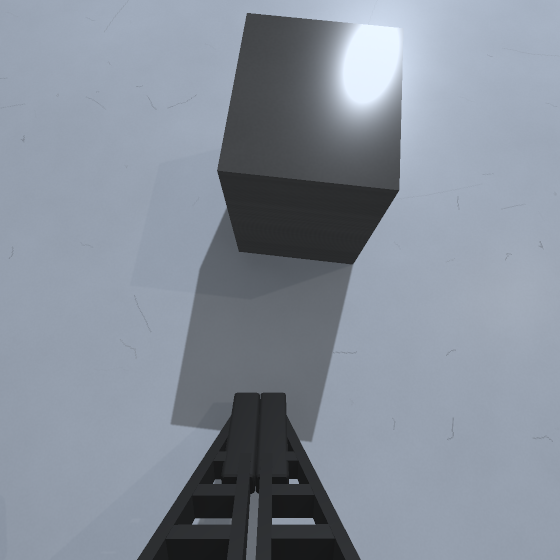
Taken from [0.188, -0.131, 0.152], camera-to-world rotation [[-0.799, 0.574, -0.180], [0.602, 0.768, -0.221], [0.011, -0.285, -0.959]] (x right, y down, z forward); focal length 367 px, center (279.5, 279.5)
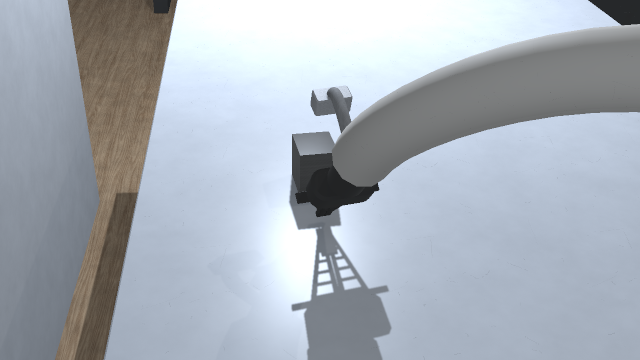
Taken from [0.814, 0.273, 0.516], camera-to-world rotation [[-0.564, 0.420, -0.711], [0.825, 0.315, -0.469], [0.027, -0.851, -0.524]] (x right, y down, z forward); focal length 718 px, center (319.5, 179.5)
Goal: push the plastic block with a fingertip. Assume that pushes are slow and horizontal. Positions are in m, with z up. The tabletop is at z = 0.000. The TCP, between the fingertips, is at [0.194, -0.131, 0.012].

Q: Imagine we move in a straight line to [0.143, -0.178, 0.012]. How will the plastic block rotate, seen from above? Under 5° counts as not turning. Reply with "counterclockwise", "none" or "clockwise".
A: none

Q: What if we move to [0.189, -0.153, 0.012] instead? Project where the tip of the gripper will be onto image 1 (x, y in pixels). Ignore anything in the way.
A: [237, 342]

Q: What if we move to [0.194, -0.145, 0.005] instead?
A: [239, 369]

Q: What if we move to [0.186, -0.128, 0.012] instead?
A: [282, 392]

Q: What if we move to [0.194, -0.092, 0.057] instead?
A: [357, 556]

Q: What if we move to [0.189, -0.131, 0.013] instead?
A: [271, 391]
